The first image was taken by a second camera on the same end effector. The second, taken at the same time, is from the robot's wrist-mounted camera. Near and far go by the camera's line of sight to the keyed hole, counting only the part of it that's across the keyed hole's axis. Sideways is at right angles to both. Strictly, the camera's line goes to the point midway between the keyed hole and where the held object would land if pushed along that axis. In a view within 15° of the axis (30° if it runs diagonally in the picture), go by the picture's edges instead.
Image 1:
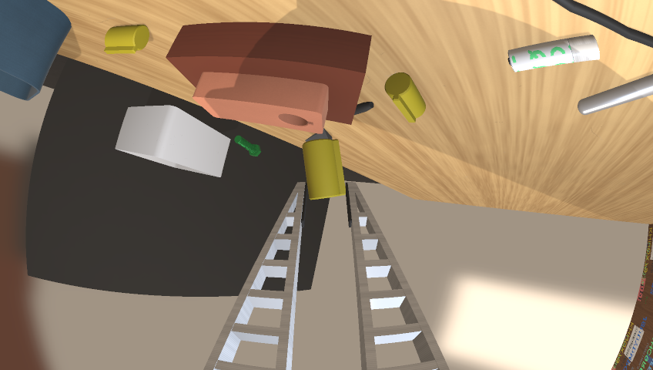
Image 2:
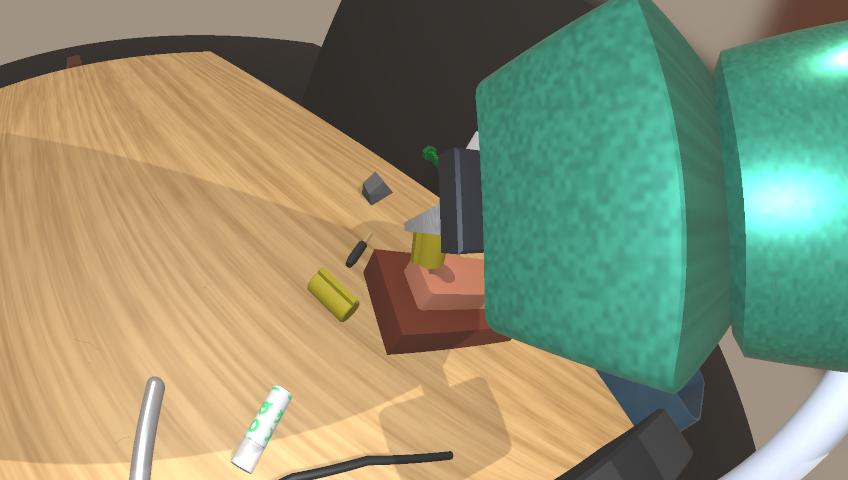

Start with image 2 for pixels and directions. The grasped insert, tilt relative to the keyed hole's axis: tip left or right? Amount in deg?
right, 16.9 degrees

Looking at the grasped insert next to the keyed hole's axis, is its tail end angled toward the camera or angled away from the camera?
toward

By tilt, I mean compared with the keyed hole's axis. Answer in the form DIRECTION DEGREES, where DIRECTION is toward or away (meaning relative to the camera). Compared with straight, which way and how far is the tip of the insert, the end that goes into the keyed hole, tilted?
away 10.9

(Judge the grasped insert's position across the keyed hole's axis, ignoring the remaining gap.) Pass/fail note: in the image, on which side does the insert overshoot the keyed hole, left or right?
Left

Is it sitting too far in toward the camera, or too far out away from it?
Too far in toward the camera

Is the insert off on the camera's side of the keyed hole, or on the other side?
the camera's side

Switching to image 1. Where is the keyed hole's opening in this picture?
x=292, y=120

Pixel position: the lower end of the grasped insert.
x=317, y=142

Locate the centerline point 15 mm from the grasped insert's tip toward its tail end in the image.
x=321, y=169

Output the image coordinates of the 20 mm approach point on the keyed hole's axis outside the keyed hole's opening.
x=284, y=154

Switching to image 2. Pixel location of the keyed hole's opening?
x=443, y=272

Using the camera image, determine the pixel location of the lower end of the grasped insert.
x=429, y=259

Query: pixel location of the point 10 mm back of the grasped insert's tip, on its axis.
x=431, y=246

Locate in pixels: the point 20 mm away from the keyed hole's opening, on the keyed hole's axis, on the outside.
x=459, y=249

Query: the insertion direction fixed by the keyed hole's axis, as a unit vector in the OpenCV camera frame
[-0.44, 0.72, 0.54]

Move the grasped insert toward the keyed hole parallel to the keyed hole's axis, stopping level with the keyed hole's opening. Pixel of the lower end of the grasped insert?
x=422, y=271

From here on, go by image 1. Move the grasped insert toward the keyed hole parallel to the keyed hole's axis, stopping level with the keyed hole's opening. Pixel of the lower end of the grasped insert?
x=321, y=125
